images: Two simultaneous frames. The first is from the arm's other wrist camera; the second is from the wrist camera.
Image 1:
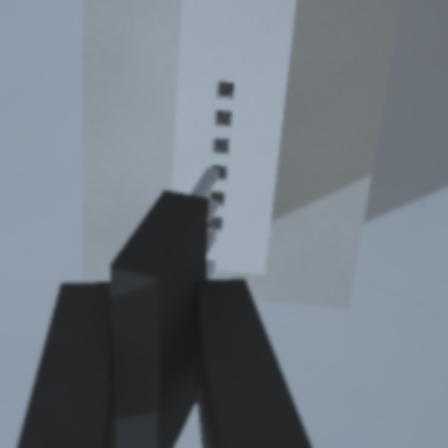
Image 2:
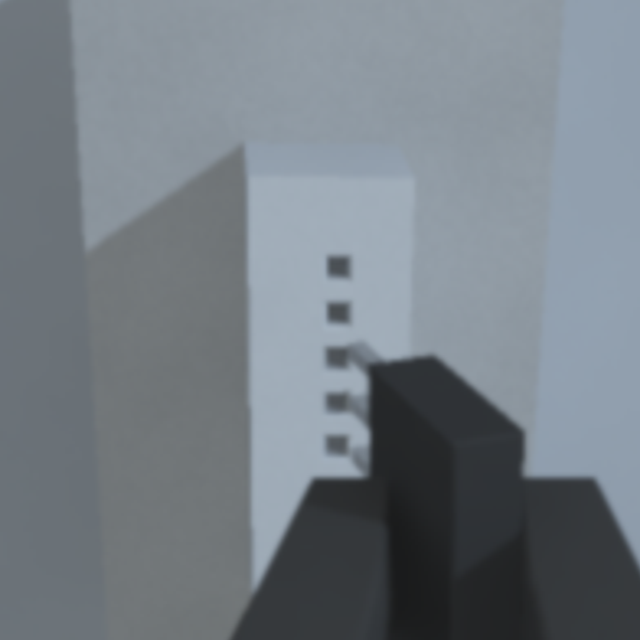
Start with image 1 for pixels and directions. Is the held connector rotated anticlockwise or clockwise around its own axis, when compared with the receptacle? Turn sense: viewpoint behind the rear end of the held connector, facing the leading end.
anticlockwise
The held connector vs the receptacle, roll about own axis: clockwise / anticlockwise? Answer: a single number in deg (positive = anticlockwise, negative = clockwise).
2
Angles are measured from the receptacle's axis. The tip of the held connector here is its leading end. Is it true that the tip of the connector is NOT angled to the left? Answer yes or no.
yes
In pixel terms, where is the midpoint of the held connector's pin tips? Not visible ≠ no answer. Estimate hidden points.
[210, 249]
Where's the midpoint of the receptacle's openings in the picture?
[220, 159]
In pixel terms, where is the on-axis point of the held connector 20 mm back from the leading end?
[163, 329]
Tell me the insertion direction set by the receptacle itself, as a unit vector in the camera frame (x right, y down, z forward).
[0.12, -0.52, 0.85]
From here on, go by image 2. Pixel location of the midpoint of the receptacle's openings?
[336, 382]
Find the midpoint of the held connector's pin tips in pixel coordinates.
[359, 478]
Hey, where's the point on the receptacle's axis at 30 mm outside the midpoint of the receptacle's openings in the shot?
[360, 492]
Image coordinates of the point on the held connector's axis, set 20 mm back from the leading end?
[438, 568]
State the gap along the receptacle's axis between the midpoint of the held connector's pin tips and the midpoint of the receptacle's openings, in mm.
27.0
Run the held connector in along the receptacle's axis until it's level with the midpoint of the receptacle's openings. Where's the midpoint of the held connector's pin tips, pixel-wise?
[338, 380]
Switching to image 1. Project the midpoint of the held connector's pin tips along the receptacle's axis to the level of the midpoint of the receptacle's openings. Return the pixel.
[219, 160]
